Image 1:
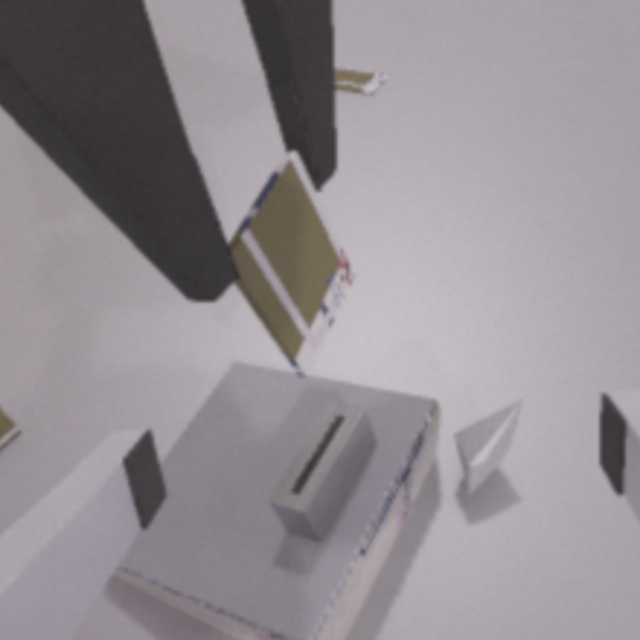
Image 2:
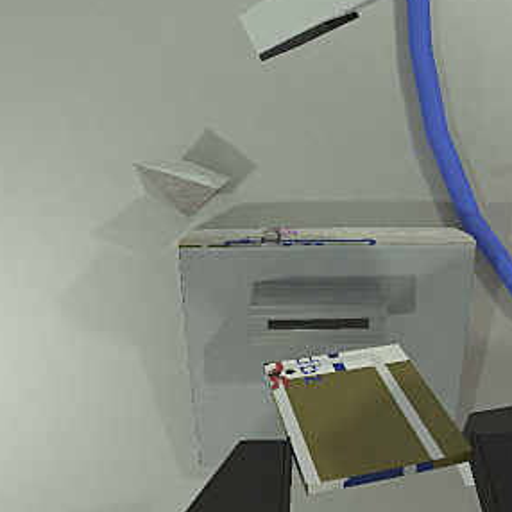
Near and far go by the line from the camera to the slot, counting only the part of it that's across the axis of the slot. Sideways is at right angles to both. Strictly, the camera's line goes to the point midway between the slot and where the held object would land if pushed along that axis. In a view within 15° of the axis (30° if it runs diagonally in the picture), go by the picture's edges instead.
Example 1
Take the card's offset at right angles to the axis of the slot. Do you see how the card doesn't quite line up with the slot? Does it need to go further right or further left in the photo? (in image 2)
It needs to go further left.

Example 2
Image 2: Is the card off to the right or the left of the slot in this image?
The right

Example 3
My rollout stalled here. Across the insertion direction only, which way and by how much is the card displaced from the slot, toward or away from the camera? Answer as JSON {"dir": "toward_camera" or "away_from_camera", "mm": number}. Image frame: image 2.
{"dir": "toward_camera", "mm": 17}

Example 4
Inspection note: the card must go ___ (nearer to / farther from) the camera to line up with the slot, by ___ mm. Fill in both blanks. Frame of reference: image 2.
Farther from, 17 mm

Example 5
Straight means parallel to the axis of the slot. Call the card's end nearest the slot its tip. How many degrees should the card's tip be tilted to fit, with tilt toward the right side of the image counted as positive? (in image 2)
11°

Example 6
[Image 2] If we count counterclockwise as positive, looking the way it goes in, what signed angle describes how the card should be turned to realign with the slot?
-2°
